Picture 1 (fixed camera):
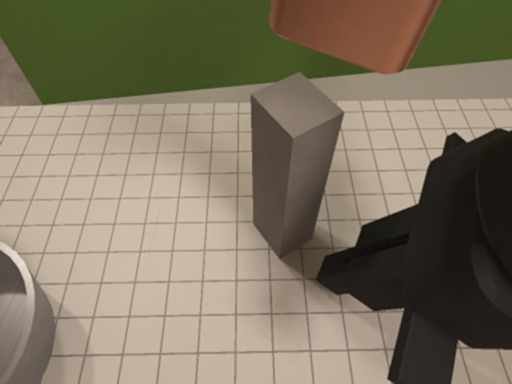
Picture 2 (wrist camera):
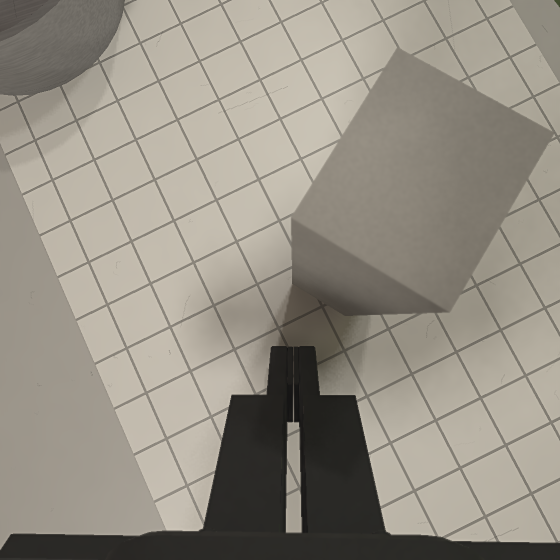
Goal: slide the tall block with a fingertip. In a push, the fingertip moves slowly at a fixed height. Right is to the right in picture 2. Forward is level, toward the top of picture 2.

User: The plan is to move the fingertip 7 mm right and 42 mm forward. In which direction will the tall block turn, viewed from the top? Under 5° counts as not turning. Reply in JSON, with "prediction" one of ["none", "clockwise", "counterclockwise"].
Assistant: {"prediction": "clockwise"}

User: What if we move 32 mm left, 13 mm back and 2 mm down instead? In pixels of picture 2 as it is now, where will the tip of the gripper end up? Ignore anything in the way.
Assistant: (216, 394)

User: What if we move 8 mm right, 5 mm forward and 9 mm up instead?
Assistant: (312, 354)
